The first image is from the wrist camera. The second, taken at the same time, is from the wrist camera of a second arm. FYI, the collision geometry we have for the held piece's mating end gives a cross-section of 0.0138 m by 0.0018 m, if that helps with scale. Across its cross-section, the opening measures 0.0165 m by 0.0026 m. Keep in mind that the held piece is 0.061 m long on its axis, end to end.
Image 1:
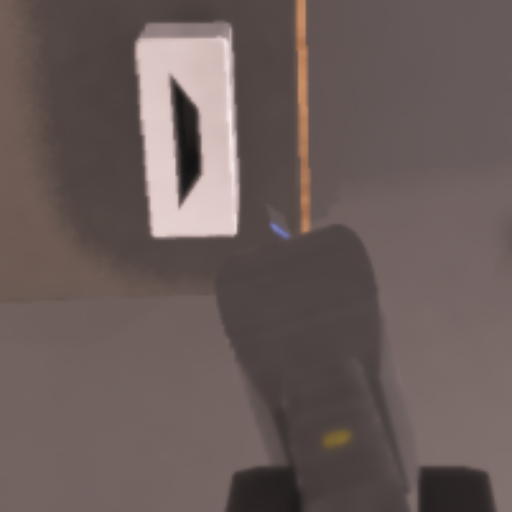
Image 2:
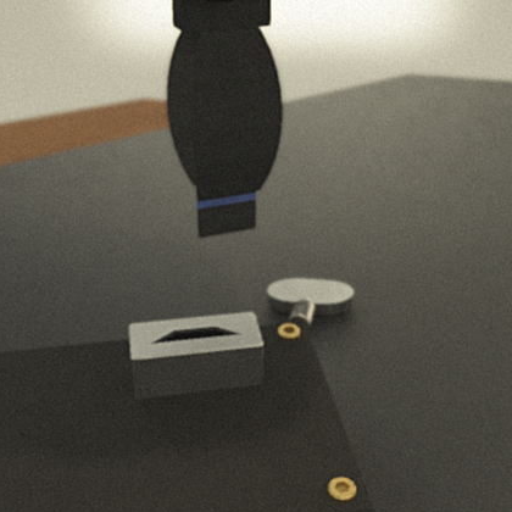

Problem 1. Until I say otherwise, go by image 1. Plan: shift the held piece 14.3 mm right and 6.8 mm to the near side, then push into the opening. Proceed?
No. That move goes the wrong way. Swing the held piece's rear end 5° left, pivoting on its leading end. Roll it 13° clockwise, as seen from its rear end. Move the held piece 14.3 mm left and 6.8 mm to the near side. Then push it straight in.
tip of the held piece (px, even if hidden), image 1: x=286, y=247
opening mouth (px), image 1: x=187, y=142
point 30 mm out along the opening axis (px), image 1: x=165, y=221
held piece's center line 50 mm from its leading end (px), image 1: x=354, y=495
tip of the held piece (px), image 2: x=225, y=231
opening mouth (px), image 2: x=195, y=333
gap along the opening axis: 17.6 mm
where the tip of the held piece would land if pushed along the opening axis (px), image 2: x=226, y=294
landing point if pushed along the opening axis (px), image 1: x=285, y=199
